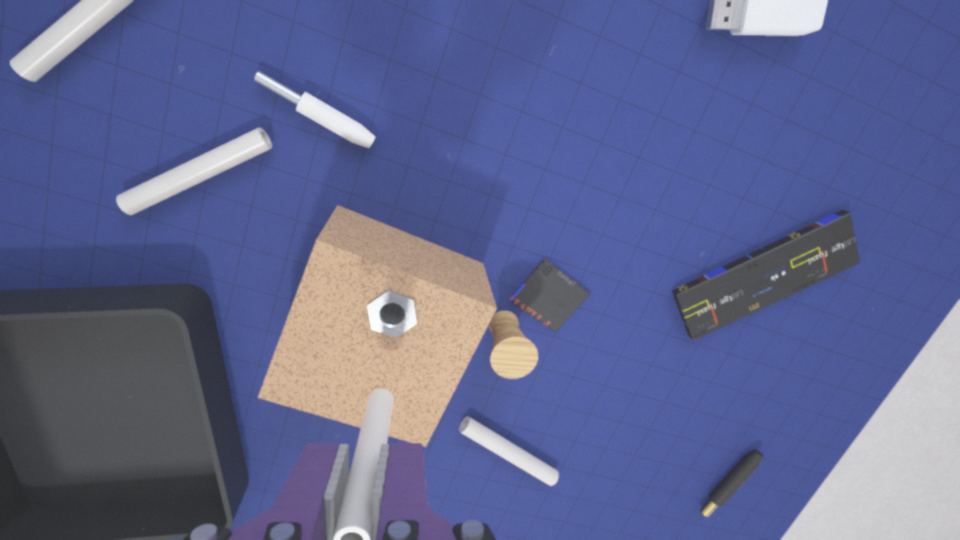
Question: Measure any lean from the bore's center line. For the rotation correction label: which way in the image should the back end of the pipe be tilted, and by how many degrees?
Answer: Right, 2°
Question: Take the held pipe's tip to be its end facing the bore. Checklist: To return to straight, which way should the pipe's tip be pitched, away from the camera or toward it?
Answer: The tip should be pitched 5° toward the camera.
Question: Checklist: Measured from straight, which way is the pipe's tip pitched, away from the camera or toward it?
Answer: The tip is pitched 5° away from the camera.
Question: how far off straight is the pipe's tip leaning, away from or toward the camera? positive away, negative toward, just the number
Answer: +5°
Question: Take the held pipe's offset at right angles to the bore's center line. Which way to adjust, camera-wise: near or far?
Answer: Near.
